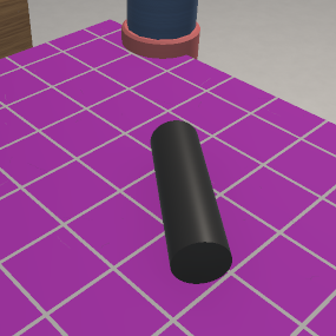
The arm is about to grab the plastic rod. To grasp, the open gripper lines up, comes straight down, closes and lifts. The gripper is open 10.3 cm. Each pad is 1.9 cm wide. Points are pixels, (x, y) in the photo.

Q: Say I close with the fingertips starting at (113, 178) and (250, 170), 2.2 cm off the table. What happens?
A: It's held firmly, and lifts cleanly.
